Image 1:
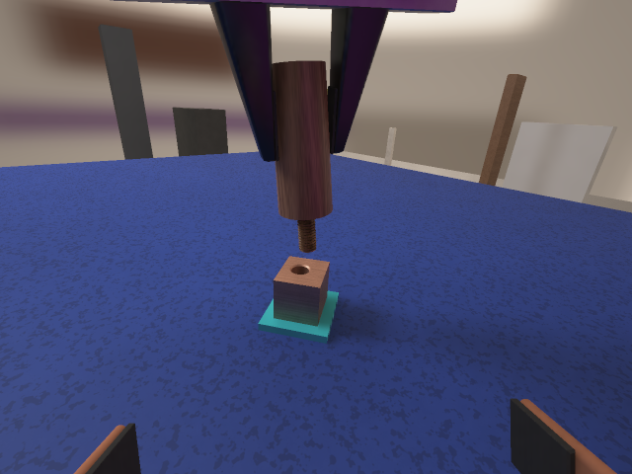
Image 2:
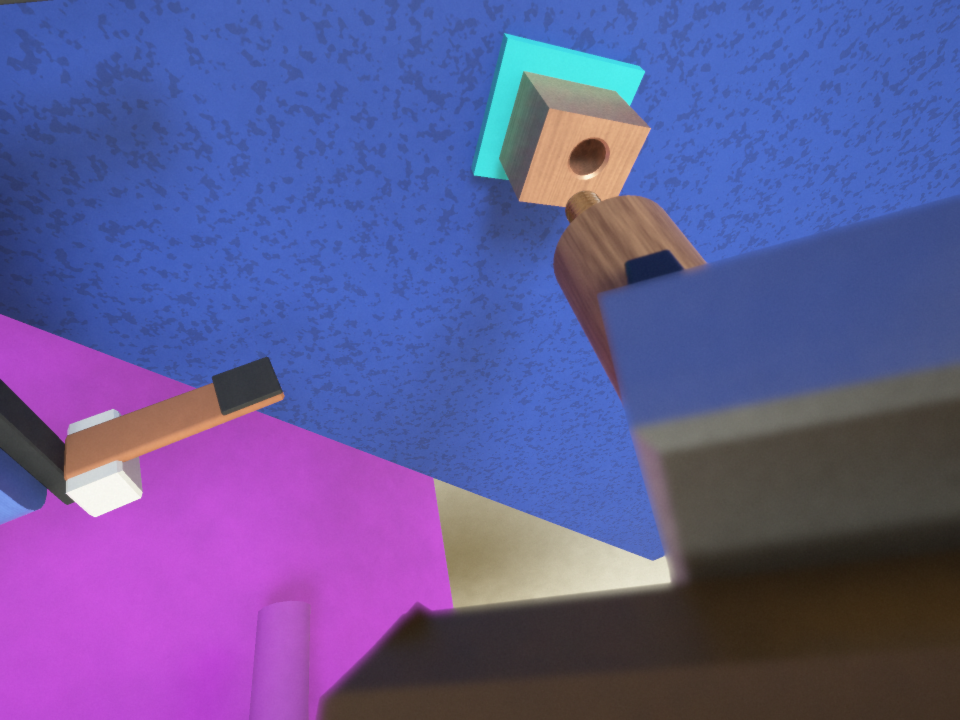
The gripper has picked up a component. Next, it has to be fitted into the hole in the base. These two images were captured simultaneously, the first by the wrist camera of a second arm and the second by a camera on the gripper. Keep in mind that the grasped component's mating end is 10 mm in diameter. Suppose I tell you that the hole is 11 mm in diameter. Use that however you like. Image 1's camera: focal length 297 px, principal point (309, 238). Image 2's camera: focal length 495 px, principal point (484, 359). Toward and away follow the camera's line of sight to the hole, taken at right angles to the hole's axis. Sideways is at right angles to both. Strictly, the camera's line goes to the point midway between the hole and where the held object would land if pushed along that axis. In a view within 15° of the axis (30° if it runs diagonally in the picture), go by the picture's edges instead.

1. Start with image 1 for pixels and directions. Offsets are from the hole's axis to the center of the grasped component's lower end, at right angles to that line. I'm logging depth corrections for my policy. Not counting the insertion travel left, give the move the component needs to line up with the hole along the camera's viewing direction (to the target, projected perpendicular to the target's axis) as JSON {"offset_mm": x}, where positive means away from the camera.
{"offset_mm": 7.4}

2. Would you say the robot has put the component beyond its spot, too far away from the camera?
No

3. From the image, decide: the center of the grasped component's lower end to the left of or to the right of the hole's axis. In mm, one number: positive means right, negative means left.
+4.0

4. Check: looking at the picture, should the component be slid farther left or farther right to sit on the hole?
Farther left

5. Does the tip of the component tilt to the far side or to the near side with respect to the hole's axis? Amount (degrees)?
Far side, 2.3 deg
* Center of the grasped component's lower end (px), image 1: (307, 248)
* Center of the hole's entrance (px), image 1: (300, 269)
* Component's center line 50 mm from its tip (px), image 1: (302, 159)
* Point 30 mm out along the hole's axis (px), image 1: (301, 223)
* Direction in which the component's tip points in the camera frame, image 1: [0.05, 0.90, 0.44]
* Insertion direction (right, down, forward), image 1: [-0.04, 0.92, 0.40]
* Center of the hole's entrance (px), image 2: (588, 159)
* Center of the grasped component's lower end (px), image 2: (582, 206)
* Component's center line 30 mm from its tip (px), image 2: (622, 268)
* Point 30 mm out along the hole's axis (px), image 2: (629, 216)
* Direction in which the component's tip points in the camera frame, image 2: [-0.17, -0.68, 0.71]
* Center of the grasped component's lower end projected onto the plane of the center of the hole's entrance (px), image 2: (562, 174)
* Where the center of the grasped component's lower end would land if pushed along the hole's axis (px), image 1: (306, 275)

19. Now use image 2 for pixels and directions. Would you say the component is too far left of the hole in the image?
Yes

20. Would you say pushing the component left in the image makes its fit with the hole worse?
Yes
